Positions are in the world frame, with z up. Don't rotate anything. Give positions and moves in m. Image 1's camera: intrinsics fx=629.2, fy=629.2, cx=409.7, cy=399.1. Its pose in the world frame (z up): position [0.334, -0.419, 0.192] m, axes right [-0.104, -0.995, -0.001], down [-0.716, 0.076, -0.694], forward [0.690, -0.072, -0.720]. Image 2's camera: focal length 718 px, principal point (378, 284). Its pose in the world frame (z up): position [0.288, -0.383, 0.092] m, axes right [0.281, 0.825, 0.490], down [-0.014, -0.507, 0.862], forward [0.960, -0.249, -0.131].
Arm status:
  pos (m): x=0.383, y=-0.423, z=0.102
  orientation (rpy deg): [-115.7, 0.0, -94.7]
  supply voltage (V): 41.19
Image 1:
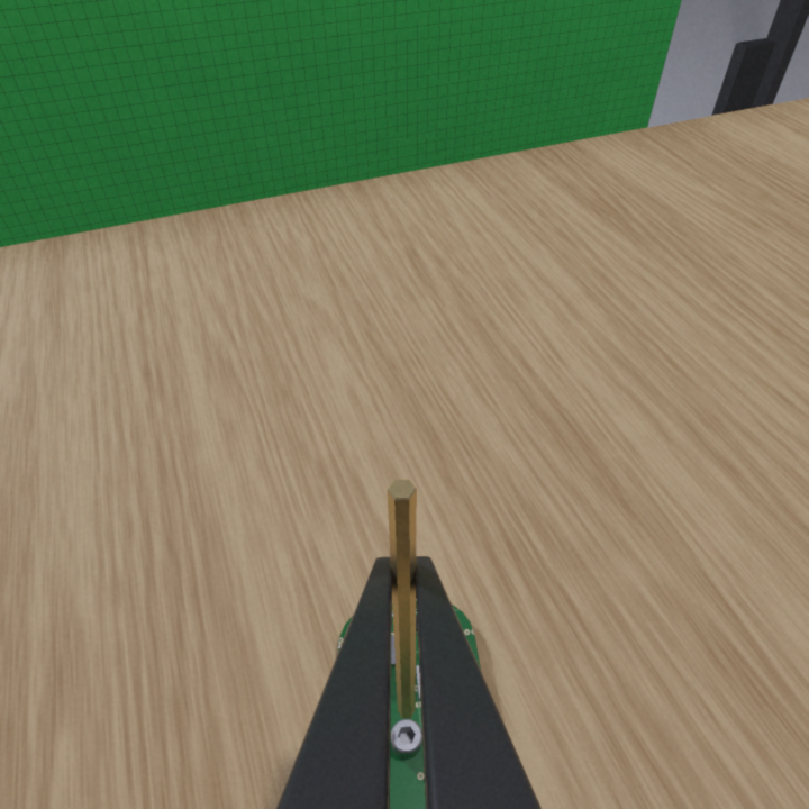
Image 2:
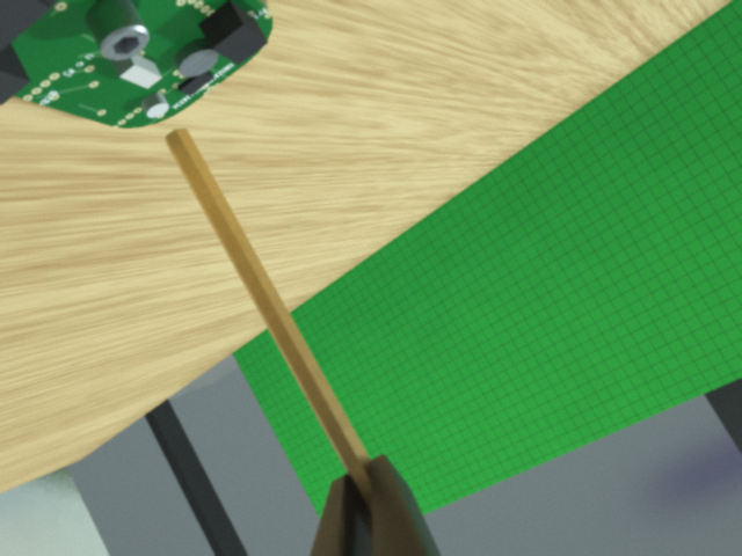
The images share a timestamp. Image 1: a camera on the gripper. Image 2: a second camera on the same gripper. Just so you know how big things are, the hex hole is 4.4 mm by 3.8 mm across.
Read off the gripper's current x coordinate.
0.383
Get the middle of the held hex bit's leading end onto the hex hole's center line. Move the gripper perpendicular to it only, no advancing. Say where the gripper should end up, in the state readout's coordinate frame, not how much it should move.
x=0.383, y=-0.423, z=0.102
